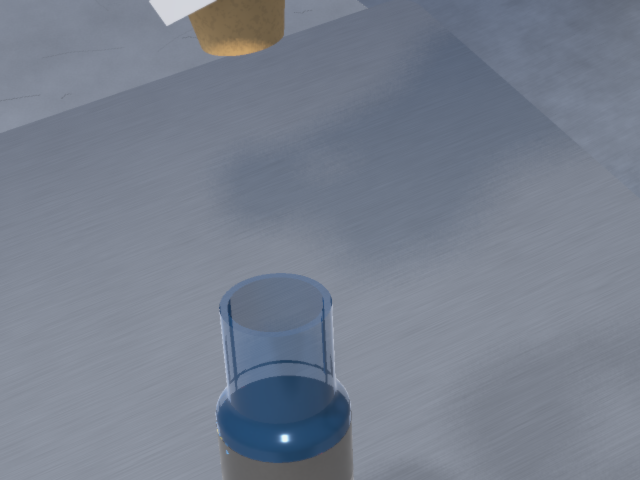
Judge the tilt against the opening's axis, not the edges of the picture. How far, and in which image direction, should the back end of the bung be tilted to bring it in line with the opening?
6° to the right

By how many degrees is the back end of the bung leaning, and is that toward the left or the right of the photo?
6°, toward the left.

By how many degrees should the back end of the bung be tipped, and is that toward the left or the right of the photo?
6°, toward the right.

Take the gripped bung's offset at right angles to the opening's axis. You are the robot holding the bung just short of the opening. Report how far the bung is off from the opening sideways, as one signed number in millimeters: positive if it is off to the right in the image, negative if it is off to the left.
-3 mm

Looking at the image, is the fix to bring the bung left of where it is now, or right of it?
The fix is to bring it right.

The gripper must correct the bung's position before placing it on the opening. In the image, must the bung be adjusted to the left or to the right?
To the right
